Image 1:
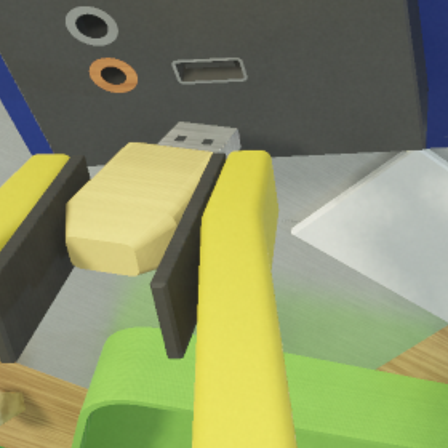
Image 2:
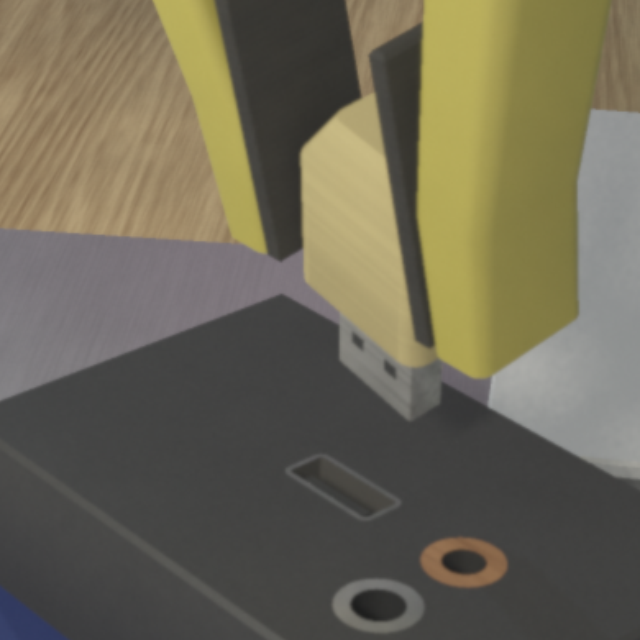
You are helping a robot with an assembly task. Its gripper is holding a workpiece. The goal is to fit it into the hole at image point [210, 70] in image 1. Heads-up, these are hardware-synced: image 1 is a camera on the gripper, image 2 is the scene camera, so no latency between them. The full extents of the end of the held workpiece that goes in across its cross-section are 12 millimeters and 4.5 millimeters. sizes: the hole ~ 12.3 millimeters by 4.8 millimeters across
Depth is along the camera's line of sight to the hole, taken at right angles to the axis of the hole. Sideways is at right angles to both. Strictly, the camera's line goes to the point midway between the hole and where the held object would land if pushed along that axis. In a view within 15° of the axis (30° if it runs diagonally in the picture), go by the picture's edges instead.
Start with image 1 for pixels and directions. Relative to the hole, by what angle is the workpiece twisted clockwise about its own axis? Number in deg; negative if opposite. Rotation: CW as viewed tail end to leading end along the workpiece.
2

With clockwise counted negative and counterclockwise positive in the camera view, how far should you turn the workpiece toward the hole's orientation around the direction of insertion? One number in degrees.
+2°

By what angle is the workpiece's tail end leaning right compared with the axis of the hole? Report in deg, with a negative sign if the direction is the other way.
-16

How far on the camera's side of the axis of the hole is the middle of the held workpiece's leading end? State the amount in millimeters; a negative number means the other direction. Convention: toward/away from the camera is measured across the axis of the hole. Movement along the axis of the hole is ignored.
-5.9

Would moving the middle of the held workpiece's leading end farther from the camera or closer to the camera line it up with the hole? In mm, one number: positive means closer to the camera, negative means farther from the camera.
5.9

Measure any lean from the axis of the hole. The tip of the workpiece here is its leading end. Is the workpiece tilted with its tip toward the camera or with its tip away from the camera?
It's tilted 7° with its tip away from the camera.

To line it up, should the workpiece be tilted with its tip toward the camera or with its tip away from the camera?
Tilt it 7° with its tip toward the camera.
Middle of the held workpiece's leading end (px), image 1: (210, 134)
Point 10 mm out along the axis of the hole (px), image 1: (198, 106)
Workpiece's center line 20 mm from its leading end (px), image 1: (155, 196)
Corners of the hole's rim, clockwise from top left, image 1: (174, 62), (238, 59), (244, 78), (181, 81)
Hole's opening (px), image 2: (342, 486)
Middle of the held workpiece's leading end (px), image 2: (389, 381)
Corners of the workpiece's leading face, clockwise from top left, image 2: (338, 360), (369, 341), (441, 403), (409, 423)
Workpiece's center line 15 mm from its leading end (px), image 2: (391, 283)
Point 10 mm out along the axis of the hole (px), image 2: (345, 407)
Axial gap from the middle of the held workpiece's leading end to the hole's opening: 10.4 mm
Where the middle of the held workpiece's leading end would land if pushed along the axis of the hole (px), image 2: (385, 463)
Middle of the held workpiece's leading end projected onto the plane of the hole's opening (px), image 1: (221, 97)

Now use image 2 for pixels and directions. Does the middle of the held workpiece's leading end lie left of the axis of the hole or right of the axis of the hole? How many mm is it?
4.6 mm right

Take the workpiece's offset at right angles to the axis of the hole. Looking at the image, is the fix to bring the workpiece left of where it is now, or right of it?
The fix is to bring it left.
